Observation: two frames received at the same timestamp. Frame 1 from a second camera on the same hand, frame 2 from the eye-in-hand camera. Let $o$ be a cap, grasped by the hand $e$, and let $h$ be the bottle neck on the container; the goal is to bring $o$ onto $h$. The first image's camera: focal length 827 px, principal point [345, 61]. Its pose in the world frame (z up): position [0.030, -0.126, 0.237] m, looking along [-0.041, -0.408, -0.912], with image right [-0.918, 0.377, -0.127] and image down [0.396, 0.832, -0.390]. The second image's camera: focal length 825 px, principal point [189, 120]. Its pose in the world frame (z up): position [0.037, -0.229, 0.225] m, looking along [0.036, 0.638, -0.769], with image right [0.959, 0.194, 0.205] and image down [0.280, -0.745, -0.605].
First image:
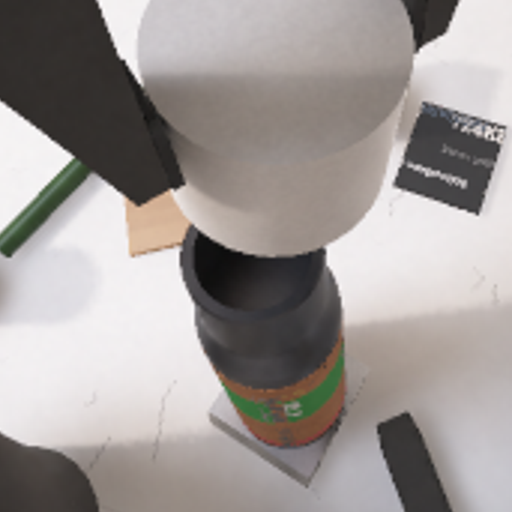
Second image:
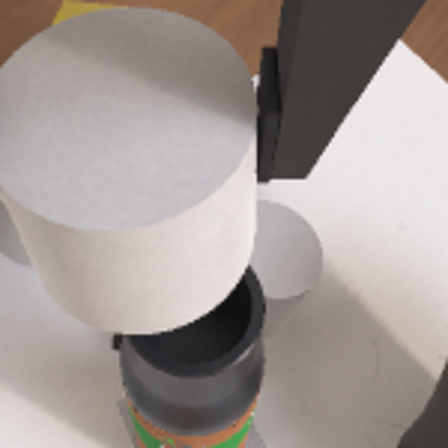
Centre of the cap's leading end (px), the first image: [277, 150]
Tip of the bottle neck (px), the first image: [252, 251]
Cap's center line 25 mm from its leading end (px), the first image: [277, 54]
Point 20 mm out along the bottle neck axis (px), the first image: [238, 200]
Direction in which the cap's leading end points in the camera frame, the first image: [-0.07, 0.54, 0.84]
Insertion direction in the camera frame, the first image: [0.01, 0.57, 0.82]
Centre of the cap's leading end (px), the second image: [142, 228]
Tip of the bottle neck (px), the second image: [193, 304]
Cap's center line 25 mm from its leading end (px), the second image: [121, 123]
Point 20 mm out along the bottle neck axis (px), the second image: [193, 257]
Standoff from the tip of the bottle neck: 29 mm
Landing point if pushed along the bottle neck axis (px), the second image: [150, 301]
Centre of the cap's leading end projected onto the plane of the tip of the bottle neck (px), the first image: [290, 231]

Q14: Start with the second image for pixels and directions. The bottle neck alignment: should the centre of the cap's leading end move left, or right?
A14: Right

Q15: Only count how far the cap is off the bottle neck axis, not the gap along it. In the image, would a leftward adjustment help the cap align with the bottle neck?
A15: No

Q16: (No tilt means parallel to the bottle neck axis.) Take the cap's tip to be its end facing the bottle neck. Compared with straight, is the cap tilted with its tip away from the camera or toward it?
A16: It's tilted with its tip toward the camera.

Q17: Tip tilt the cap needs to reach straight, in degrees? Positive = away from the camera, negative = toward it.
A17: +4°

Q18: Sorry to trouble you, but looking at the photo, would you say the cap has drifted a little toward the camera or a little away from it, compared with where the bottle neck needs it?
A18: away

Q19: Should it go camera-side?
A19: Yes.

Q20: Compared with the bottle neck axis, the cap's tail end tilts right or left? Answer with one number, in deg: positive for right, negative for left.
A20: -3

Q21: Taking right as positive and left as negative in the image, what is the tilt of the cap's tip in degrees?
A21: 3°
